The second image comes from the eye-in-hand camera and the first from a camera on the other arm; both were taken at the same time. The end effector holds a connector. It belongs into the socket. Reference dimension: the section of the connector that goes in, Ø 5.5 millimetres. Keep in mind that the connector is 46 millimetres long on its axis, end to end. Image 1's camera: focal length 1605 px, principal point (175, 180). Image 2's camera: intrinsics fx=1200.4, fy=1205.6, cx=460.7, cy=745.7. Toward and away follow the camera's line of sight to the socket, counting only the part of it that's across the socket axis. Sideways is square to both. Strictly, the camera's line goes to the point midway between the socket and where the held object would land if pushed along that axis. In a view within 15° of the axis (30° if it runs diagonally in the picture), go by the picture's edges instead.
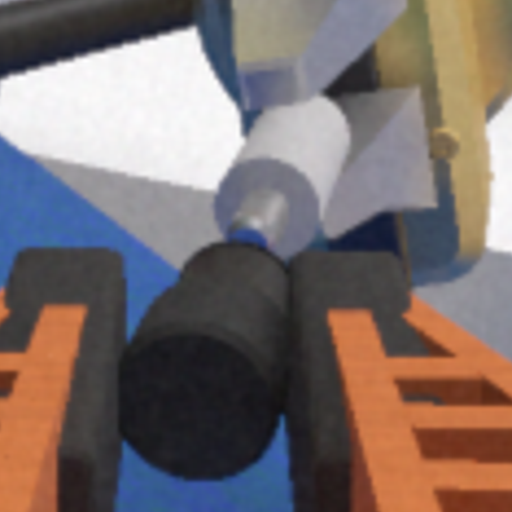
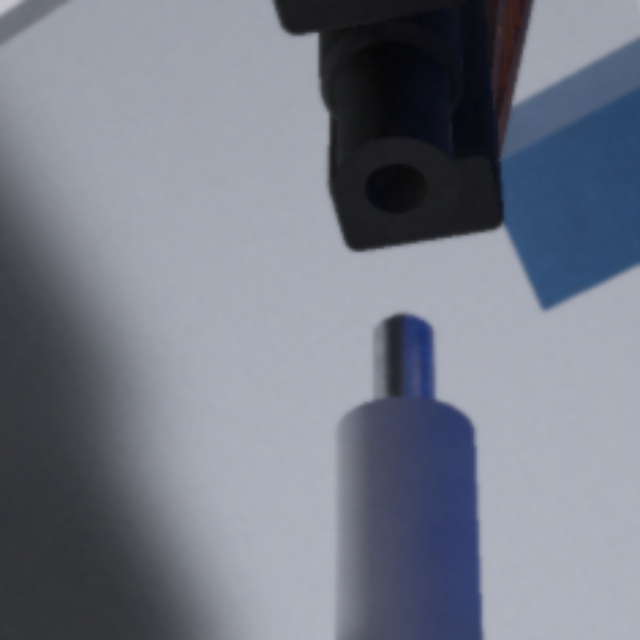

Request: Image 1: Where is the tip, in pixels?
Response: (249, 244)

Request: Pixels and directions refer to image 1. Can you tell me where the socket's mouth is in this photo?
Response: (236, 300)

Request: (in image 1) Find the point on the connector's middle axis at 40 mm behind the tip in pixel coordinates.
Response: (303, 134)

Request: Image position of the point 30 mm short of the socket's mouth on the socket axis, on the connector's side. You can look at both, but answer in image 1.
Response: (275, 204)

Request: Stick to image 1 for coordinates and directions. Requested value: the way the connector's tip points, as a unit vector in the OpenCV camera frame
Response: [-0.22, 0.31, -0.92]

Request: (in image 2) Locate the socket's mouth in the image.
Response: (396, 188)

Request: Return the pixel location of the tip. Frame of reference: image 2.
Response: (403, 326)

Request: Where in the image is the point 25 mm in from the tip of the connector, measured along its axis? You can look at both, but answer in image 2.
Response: (408, 585)

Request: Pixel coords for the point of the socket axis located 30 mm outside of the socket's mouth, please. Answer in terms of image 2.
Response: (409, 463)

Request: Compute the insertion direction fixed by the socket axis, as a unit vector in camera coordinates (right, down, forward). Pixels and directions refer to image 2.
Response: [-0.05, -0.94, 0.33]

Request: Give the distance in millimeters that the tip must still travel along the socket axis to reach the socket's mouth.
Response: 16.7 mm

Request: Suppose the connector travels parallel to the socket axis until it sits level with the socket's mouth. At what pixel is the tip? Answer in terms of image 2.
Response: (396, 179)

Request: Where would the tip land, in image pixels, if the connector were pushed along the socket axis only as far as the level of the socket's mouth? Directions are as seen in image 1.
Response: (224, 301)

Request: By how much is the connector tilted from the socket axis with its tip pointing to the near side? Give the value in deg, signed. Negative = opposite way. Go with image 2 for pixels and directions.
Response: 2

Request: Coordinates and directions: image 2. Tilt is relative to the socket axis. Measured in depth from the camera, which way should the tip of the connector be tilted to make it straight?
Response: Away from the camera

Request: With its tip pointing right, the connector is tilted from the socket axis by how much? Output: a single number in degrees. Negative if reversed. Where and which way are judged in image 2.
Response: 1

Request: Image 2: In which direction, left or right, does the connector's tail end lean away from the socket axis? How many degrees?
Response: left, 1 degree

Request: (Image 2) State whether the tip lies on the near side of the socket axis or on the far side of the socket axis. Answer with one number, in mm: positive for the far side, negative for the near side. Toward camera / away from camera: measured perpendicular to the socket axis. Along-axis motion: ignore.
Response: -1.1

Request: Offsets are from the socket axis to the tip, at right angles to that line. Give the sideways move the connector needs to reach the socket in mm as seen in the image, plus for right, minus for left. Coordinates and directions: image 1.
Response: +1.0 mm

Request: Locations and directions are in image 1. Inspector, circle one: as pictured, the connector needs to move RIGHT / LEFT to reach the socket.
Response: Right
